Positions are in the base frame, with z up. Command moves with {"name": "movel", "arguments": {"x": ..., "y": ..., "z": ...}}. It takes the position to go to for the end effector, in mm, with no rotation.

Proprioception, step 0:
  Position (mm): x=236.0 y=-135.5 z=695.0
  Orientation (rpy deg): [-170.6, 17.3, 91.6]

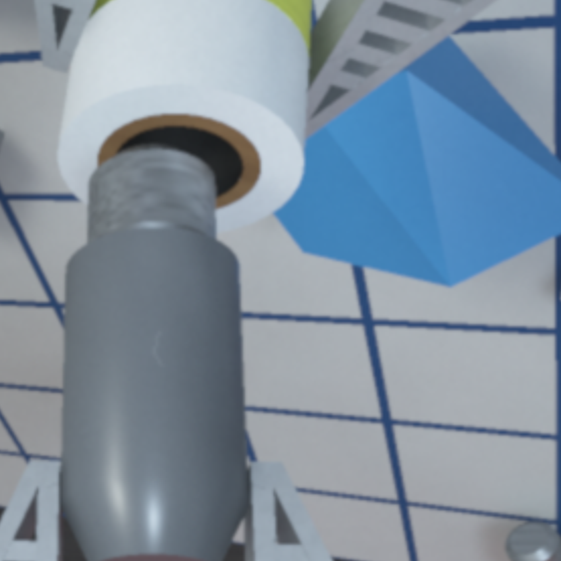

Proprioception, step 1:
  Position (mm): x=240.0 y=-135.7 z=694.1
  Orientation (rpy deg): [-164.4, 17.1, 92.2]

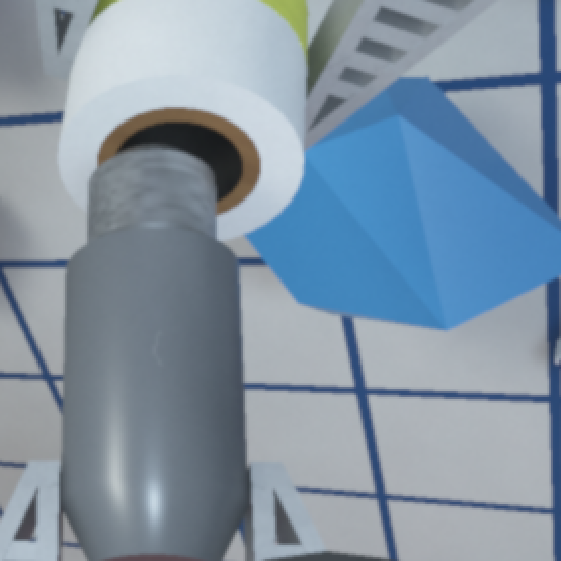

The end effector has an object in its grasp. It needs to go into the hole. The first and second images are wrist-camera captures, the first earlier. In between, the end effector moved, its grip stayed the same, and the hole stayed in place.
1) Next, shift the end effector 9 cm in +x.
{"name": "movel", "arguments": {"x": 330.0, "y": -135.7, "z": 694.1}}
